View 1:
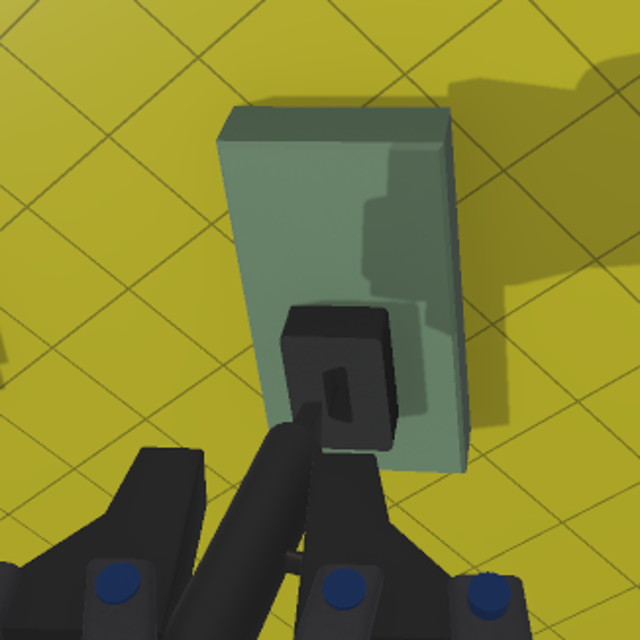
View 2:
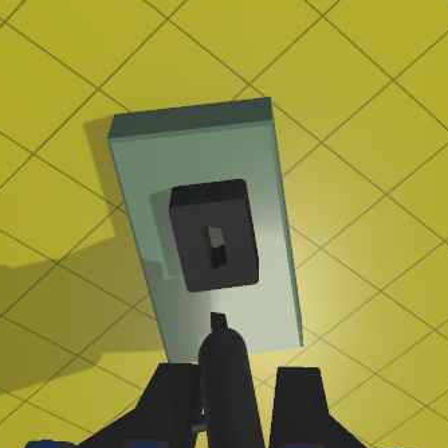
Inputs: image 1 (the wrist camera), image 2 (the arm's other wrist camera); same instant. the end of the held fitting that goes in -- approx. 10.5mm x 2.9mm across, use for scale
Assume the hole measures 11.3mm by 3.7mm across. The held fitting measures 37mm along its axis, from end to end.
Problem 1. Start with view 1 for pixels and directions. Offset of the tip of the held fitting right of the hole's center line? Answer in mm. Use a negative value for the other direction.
-2.3
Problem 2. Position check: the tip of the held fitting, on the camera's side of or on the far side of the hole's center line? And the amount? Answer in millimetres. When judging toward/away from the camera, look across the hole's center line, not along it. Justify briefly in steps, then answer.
View 1: tip at (312, 426), hole at (337, 395)
View 2: tip at (218, 330), hole at (215, 247)
Let g be the gap along the axis, d the offset away from view 1's camera, and s the offset to the right in view 1
s ≈ -2.3 mm
In view 1 it looks 4.6 mm out along the axis: 0.73 g + 0.68 d + 0.01 s = 4.6
In view 2 it looks 15.3 mm out along the axis: 0.66 g - 0.75 d - 0.06 s = 15.3
Solving: g = 13.8 mm, d = -8.0 mm
Answer: 8.0 mm to the camera's side
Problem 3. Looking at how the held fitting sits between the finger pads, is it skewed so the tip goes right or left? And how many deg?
15° right
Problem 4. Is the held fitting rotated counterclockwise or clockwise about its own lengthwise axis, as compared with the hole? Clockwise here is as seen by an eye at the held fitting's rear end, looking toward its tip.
Clockwise
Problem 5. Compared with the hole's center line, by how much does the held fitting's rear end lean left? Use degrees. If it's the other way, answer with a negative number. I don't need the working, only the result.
9
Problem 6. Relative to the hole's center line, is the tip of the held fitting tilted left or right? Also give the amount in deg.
9° right
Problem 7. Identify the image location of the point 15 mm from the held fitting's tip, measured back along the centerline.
(267, 519)
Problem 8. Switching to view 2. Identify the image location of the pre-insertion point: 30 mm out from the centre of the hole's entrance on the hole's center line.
(206, 369)
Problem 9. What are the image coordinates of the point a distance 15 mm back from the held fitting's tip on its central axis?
(228, 395)
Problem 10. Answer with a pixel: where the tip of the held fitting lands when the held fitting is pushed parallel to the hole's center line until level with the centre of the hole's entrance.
(221, 278)
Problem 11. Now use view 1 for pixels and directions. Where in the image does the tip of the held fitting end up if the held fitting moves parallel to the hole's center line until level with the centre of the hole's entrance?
(331, 352)
